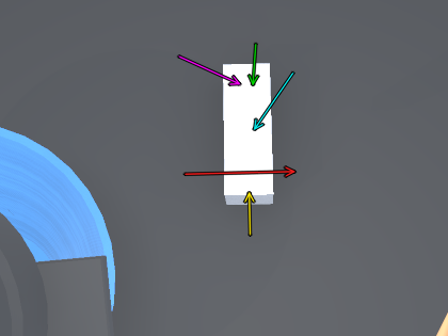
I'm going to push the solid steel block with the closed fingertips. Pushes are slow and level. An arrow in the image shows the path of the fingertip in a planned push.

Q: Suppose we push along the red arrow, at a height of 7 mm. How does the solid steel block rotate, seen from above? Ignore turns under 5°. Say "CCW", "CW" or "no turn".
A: CCW
